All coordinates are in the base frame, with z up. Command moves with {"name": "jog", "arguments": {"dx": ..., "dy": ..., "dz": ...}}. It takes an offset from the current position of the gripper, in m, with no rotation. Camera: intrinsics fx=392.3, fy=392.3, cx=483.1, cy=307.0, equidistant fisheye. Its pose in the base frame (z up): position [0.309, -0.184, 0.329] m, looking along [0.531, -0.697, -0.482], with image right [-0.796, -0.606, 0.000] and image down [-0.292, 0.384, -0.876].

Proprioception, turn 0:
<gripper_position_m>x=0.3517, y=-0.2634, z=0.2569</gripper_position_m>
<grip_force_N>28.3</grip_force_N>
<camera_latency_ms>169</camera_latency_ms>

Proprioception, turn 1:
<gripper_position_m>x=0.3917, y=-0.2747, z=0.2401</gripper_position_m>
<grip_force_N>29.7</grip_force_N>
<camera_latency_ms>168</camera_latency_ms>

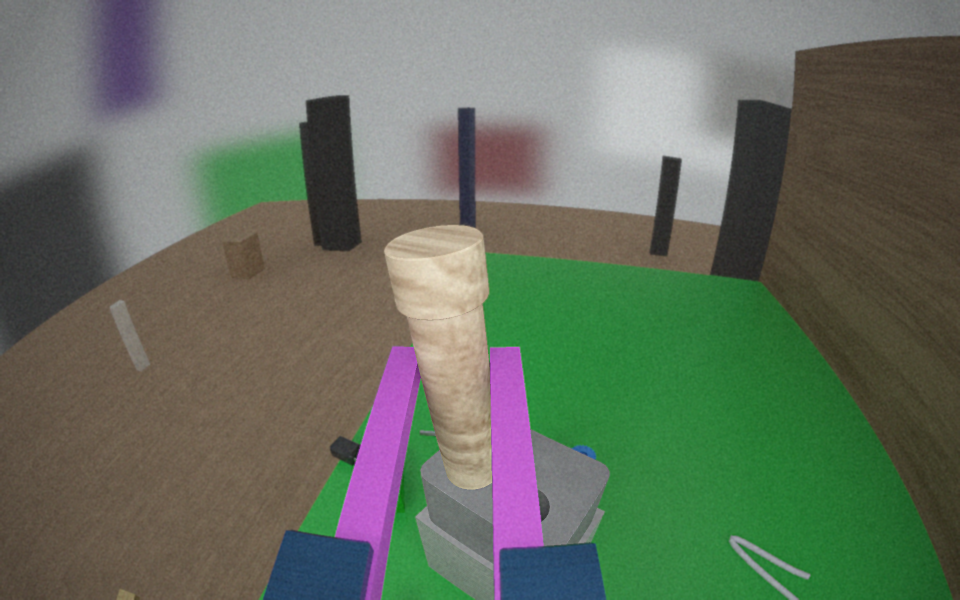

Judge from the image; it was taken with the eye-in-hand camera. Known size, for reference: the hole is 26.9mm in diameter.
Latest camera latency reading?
168 ms
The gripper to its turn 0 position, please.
{"name": "jog", "arguments": {"dx": -0.0400, "dy": 0.0113, "dz": 0.0168}}
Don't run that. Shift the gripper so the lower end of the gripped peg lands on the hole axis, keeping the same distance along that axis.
{"name": "jog", "arguments": {"dx": -0.0201, "dy": -0.0188, "dz": 0.0000}}
